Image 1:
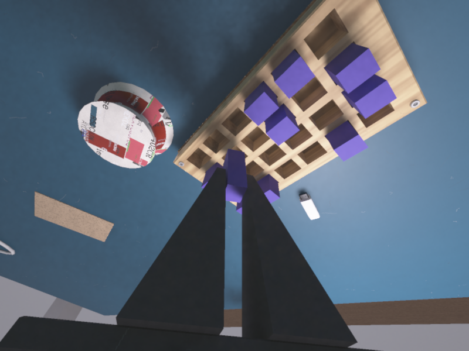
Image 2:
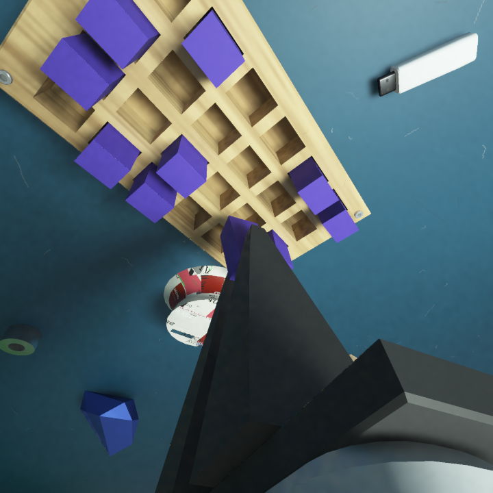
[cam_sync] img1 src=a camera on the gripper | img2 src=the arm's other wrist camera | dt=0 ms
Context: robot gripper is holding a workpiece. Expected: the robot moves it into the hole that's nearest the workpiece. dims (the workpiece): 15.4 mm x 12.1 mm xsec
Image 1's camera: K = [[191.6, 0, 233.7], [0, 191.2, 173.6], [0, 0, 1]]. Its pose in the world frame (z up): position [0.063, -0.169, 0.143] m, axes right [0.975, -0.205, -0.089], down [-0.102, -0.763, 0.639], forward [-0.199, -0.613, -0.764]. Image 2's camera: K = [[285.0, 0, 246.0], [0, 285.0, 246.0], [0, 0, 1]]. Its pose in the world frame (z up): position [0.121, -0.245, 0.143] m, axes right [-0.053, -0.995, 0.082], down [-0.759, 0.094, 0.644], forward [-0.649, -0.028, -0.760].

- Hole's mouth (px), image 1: (234, 157)
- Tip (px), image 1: (233, 158)
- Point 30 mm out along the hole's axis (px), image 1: (230, 182)
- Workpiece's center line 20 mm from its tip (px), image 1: (233, 178)
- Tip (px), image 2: (238, 229)
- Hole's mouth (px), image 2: (247, 220)
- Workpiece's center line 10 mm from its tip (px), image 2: (242, 240)
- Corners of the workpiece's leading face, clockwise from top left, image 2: (228, 215), (257, 223), (247, 242), (219, 235)
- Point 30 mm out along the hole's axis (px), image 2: (252, 258)
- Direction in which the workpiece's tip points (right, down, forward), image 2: [-0.19, -0.57, 0.80]
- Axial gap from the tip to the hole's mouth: 8.9 mm
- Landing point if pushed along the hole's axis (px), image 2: (237, 219)
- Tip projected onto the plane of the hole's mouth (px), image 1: (234, 151)
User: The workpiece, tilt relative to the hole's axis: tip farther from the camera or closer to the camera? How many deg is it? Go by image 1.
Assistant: 5° closer
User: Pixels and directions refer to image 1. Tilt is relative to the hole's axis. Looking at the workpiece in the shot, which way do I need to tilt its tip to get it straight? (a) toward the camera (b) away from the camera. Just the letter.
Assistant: b
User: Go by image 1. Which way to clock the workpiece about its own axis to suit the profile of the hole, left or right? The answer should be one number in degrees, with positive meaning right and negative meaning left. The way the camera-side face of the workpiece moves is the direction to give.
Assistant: 27
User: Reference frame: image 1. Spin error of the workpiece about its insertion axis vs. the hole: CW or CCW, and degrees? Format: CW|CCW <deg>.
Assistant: CCW 27
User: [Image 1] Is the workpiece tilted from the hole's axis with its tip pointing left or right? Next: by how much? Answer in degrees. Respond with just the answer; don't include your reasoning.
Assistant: 7° left
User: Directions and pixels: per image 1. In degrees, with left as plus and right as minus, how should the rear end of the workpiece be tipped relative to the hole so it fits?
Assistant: +7°
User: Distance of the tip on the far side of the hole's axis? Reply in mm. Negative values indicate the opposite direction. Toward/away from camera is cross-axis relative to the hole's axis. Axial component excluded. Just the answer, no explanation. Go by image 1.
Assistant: -5.0
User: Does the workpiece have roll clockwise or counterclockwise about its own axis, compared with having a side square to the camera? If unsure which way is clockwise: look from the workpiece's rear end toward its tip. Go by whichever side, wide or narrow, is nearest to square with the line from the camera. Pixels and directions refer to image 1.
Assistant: Clockwise
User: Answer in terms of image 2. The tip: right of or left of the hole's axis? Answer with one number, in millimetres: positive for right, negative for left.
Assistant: -4.9
